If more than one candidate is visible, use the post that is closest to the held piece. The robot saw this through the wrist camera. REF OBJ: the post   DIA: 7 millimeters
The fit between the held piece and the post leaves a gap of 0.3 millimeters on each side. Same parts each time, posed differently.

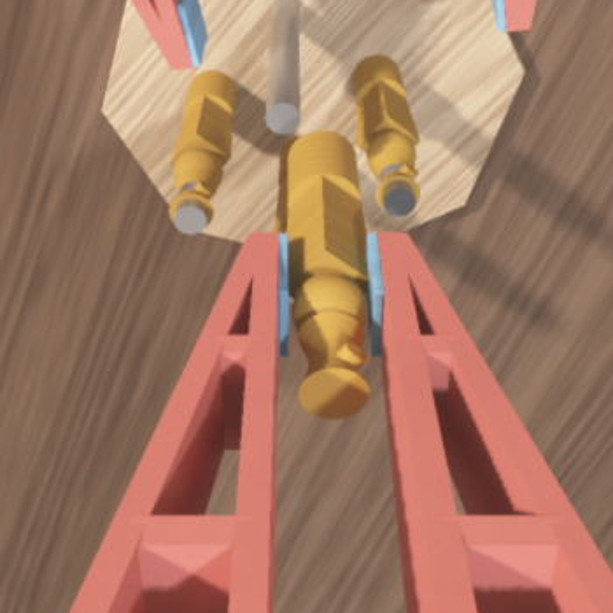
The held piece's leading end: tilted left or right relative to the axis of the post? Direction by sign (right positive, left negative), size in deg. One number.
0
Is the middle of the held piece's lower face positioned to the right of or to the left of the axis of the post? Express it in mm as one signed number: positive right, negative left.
7
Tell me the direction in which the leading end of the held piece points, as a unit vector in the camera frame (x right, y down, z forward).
[0.00, -0.50, 0.86]

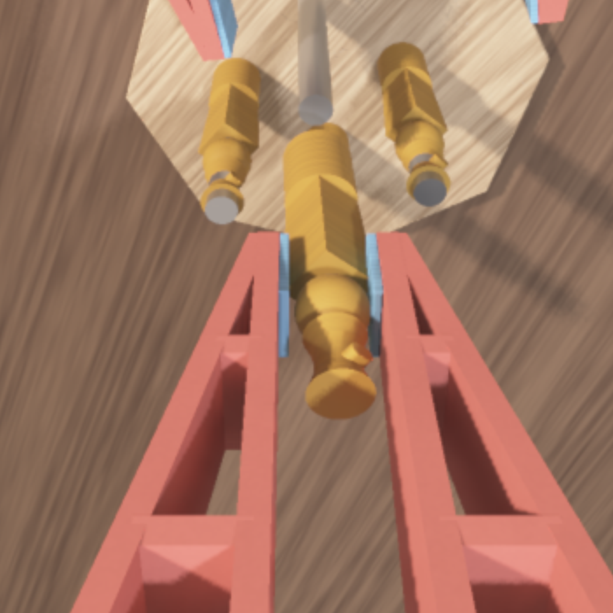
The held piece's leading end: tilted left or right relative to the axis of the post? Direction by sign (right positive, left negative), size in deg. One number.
-2
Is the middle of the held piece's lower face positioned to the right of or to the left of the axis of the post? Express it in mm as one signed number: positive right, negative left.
0
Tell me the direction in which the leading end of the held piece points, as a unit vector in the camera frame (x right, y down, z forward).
[-0.03, -0.51, 0.86]
